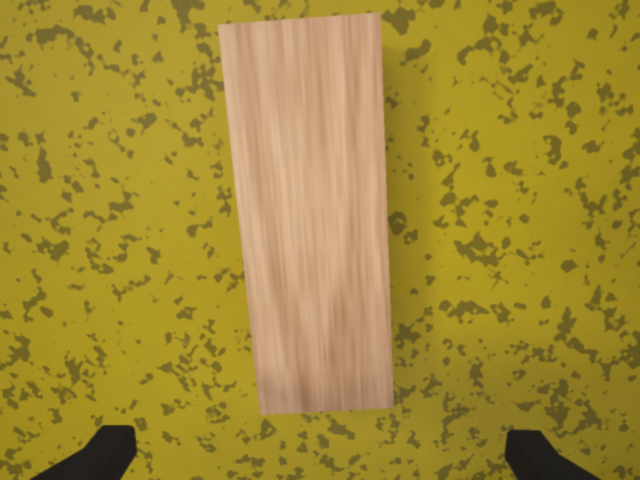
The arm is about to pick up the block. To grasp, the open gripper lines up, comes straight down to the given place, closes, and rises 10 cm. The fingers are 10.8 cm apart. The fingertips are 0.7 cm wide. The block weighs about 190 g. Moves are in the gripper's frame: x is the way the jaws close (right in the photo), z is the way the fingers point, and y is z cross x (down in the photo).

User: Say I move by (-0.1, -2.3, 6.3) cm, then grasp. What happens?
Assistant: It's held firmly, and lifts cleanly.

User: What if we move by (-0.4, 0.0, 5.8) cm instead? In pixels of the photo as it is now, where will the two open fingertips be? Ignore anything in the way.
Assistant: (187, 347) and (435, 350)

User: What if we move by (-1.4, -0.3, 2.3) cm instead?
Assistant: (126, 387) and (436, 390)

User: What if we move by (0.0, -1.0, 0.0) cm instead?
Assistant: (134, 408) and (509, 412)
